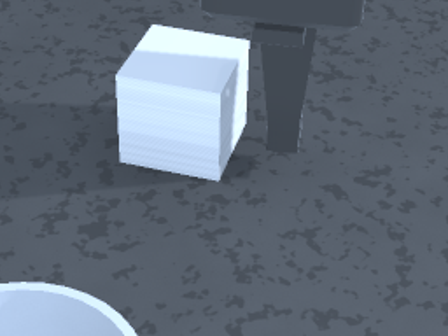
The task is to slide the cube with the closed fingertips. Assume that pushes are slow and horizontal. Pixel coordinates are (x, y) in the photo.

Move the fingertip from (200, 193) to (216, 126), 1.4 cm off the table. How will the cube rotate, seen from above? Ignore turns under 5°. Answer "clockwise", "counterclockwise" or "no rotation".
counterclockwise
